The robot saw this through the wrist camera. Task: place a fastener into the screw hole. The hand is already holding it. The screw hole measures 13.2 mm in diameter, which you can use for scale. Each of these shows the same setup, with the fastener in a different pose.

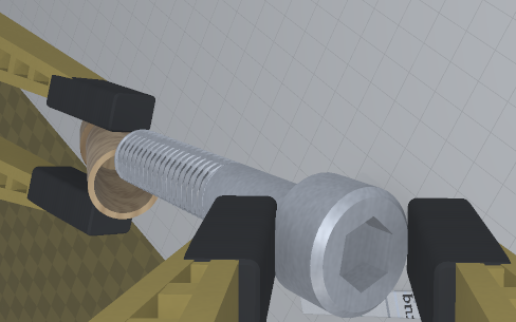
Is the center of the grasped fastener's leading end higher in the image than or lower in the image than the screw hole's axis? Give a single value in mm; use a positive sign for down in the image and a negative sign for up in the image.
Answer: -7
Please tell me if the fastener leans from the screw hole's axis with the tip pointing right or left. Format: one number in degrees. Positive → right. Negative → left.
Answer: -21.3
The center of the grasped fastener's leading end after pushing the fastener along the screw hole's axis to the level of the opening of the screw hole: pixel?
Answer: (137, 151)

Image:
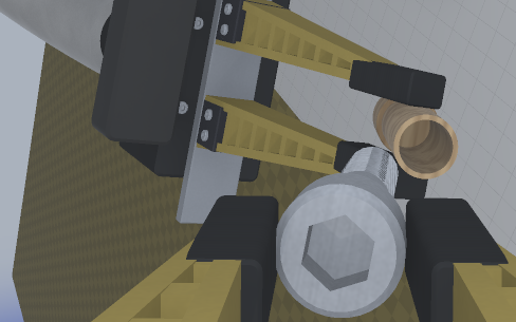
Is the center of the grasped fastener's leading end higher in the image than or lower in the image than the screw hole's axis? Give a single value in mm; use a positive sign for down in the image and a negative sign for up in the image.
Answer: 4
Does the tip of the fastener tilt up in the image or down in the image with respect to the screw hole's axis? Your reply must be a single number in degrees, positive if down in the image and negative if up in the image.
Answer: 1.4
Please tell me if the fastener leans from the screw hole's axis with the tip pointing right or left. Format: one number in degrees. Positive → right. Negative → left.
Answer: 7.1
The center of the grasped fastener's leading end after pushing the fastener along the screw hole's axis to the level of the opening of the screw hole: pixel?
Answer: (369, 163)

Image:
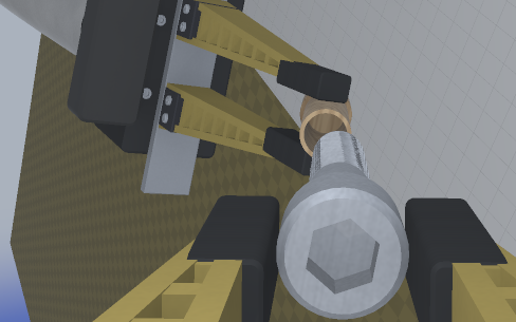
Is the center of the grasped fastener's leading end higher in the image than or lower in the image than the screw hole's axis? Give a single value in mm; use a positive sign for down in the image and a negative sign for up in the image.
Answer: -5
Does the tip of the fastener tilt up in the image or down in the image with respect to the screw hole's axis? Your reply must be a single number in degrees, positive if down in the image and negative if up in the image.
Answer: 0.0
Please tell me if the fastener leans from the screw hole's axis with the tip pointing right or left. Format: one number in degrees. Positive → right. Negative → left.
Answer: 0.3
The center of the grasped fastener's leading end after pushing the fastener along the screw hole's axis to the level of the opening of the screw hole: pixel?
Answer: (335, 119)

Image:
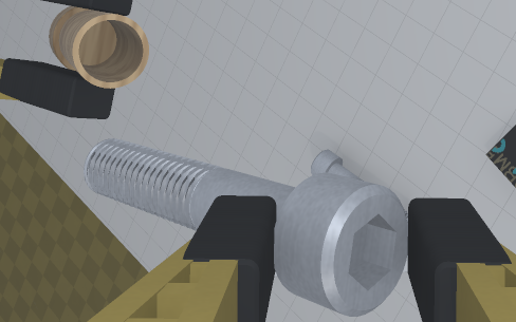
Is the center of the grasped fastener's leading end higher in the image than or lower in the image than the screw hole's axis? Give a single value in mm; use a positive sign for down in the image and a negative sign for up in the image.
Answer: 23
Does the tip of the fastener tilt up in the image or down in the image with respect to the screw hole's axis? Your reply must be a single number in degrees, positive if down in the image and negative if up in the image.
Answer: -0.8
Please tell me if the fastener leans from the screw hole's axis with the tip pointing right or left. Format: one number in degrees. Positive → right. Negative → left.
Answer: -23.1
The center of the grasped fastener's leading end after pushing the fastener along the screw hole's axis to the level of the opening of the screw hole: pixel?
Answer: (106, 162)

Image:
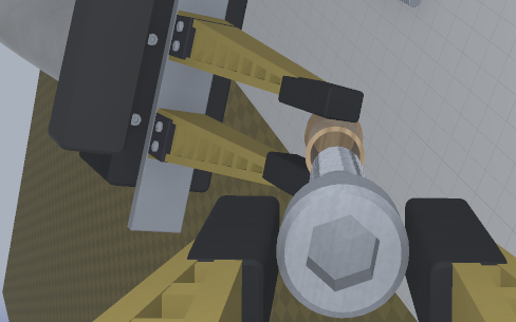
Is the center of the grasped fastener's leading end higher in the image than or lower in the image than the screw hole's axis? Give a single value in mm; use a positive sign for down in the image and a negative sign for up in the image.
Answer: 0
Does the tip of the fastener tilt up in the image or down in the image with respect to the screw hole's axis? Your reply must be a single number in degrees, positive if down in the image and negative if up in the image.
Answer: -0.1
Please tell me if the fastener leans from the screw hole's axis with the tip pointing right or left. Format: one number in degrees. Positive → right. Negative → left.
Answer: 0.0
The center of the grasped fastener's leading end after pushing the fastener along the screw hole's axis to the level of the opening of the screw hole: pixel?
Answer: (335, 155)

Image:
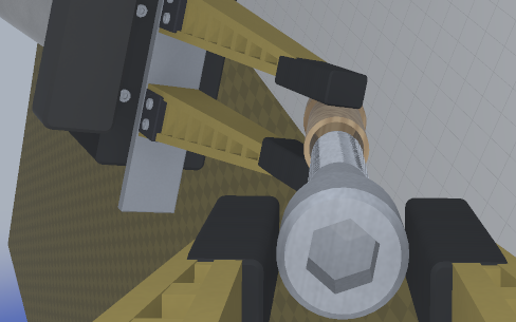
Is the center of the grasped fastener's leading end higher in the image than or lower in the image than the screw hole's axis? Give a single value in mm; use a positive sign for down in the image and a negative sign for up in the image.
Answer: 0
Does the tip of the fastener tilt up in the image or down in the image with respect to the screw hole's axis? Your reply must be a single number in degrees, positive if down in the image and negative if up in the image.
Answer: 0.0
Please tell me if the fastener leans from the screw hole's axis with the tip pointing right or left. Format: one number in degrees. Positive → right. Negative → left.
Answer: 0.0
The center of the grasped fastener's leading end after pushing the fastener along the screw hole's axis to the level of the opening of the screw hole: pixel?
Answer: (336, 149)

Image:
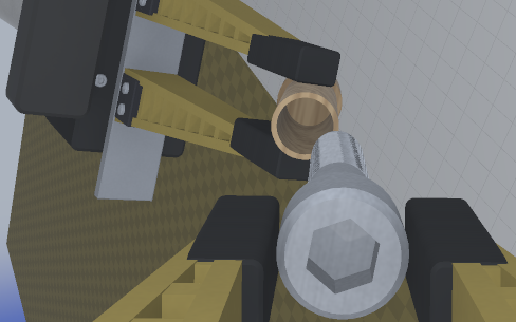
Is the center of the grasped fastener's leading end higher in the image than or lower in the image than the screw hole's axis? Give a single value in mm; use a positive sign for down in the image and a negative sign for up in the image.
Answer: 7
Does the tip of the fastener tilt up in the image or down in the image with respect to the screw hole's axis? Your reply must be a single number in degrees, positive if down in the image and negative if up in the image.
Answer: 0.0
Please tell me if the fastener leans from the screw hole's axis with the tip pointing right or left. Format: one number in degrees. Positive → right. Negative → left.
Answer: 0.0
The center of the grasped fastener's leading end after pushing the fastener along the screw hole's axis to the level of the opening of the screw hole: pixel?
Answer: (336, 154)

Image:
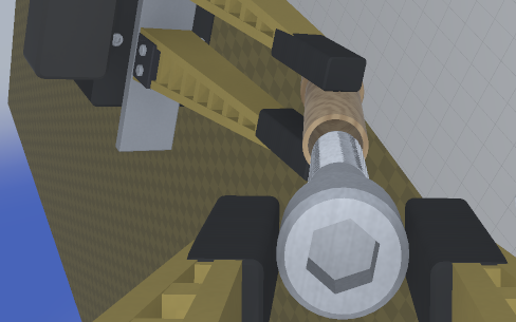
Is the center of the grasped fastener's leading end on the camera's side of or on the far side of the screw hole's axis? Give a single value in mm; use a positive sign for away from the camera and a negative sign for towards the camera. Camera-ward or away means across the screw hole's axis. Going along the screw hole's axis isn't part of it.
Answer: 0
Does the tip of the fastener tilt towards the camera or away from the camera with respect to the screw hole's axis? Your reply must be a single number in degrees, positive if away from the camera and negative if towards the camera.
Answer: 10.4
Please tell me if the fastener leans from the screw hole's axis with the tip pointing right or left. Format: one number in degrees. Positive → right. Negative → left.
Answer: 0.1
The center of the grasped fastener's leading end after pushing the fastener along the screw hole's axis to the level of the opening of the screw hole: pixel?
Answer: (336, 146)
